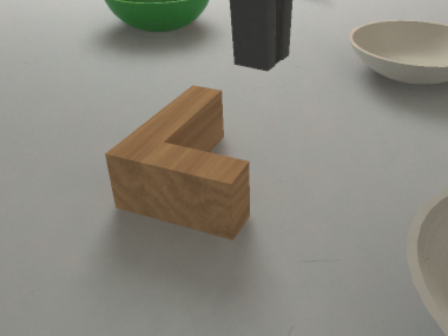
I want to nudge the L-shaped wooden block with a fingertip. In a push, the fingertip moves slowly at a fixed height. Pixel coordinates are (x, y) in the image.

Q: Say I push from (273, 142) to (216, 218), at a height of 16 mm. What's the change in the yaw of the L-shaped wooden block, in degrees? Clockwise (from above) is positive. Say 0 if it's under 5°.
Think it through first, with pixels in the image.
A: In the image, it goes mostly down.
The center of mass is at (180, 158).
The push's line passes right of the center of mass.
Pushing down, right of the center of mass, turns it clockwise.
Answer: 35
